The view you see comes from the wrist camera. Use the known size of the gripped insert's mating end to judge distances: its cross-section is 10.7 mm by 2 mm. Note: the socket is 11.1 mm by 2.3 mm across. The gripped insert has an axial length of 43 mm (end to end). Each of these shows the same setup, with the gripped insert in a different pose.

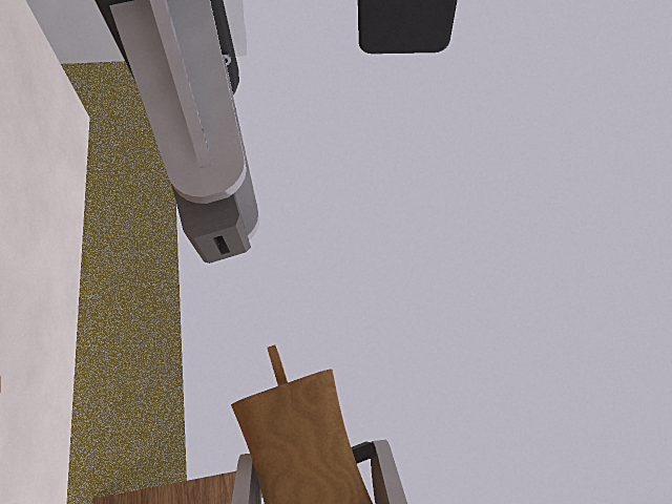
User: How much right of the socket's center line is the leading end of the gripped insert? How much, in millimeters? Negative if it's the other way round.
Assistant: 4.8
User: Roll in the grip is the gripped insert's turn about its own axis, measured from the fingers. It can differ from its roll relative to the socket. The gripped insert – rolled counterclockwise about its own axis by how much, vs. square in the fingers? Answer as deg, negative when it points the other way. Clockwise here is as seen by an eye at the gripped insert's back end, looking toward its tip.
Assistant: 0

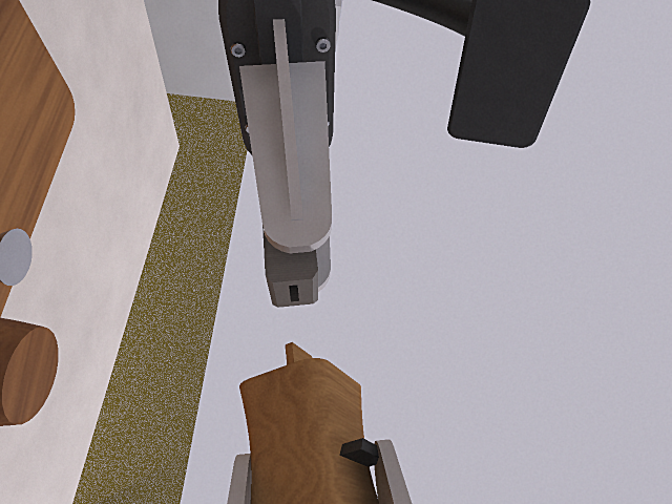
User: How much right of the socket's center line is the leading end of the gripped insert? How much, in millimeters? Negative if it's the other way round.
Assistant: 0.0
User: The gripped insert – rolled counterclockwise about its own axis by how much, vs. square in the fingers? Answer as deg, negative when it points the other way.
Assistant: 26

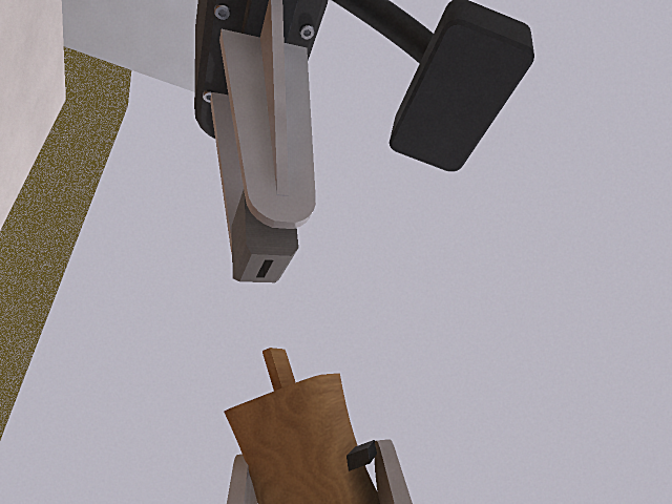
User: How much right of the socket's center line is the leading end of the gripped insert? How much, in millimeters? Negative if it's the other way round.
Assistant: 1.1
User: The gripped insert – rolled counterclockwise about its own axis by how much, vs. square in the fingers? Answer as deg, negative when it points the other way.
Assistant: 16

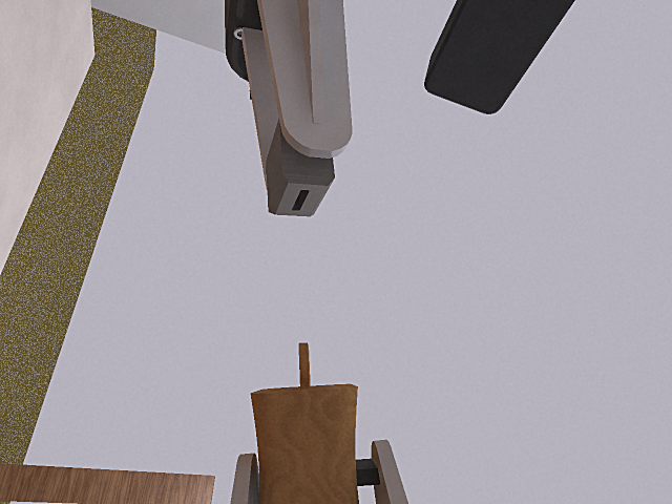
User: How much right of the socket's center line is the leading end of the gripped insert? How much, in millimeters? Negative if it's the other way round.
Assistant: -1.6
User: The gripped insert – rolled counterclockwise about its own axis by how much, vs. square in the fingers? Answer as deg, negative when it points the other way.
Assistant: 1

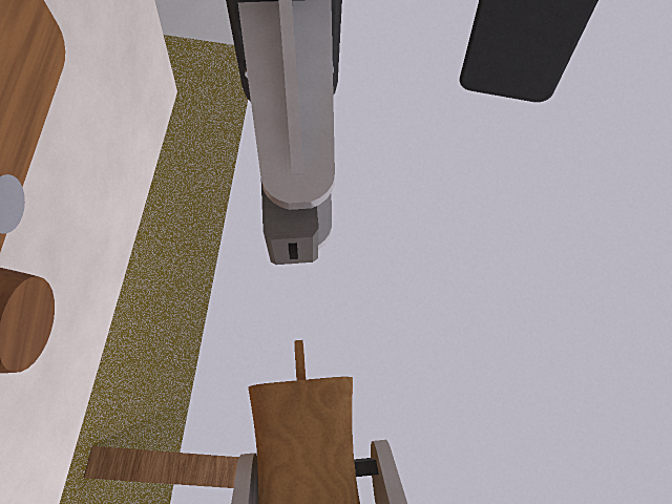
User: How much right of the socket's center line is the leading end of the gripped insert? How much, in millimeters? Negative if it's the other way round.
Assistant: 0.0
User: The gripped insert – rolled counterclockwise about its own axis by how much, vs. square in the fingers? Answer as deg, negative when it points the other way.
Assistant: 0

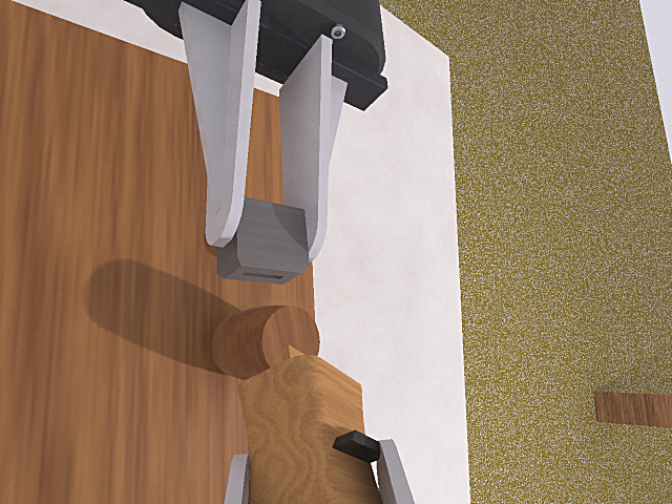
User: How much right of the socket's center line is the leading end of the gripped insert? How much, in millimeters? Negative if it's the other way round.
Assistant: 7.7
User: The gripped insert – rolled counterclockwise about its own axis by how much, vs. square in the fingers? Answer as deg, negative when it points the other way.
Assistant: 32
